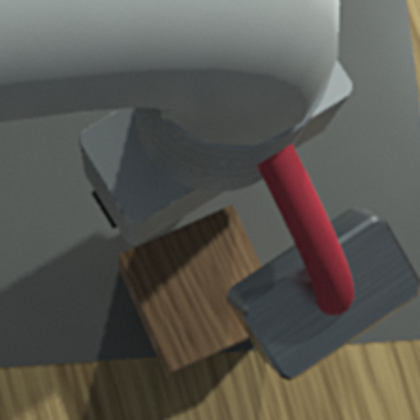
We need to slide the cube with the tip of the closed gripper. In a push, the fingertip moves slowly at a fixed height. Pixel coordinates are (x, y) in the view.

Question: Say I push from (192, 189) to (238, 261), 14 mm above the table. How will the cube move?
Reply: It slides, and turns clockwise by about 25° (seen from above).
